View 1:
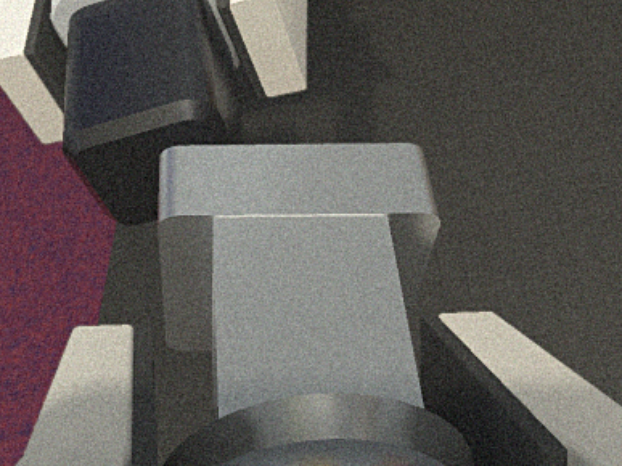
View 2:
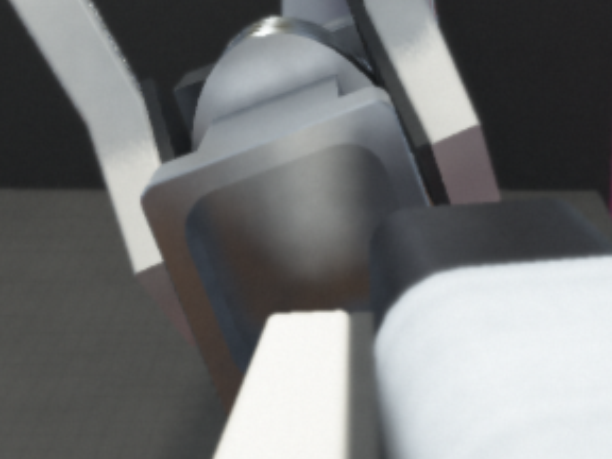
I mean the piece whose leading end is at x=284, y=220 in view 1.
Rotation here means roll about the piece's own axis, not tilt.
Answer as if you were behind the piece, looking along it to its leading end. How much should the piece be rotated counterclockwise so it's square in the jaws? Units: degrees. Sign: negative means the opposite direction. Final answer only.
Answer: -2
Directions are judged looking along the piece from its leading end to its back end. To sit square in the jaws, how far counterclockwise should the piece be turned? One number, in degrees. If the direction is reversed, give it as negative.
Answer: 2
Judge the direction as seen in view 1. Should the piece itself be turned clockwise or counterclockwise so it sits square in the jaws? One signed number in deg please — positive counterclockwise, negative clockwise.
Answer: -2
